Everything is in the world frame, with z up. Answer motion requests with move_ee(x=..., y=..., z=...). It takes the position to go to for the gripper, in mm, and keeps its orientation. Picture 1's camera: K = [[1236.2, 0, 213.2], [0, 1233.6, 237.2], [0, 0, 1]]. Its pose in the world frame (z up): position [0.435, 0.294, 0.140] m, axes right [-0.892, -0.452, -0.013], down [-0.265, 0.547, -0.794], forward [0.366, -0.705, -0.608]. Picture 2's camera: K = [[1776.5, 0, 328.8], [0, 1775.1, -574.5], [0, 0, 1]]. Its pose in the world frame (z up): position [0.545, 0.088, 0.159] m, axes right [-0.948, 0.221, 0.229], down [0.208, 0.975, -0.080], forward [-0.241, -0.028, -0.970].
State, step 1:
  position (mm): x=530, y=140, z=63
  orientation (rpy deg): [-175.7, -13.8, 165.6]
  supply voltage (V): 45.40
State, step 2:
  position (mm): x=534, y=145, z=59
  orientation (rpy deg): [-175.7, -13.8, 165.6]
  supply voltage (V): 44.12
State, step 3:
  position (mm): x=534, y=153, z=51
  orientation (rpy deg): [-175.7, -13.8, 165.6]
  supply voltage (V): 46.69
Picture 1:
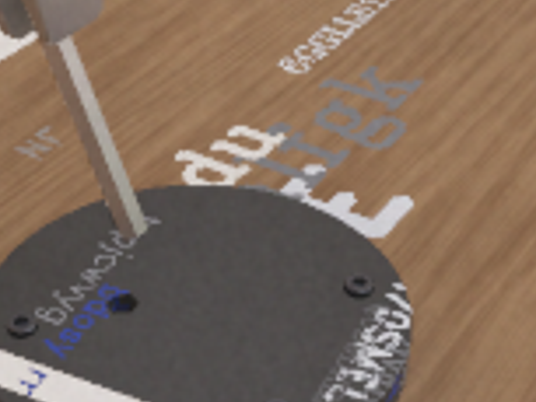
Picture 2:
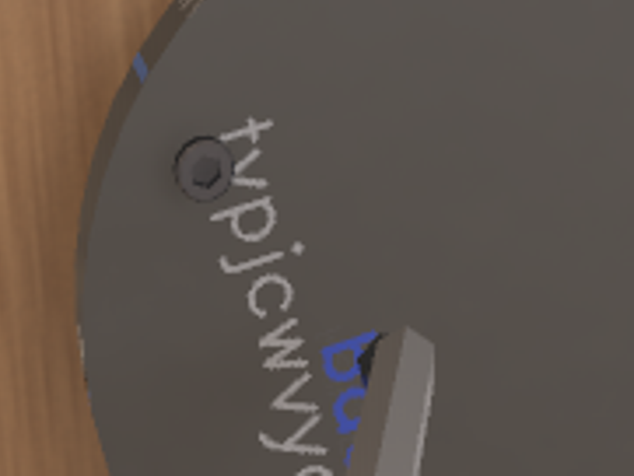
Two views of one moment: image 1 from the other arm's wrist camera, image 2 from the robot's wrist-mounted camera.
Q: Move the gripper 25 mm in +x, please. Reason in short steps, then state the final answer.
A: Now at x=534, y=153, z=51
Move by x=25, y=0, z=0
x: 534 + 25 = 559
y: 153 + 0 = 153
z: 51 + 0 = 51
So: move_ee(x=559, y=153, z=51)
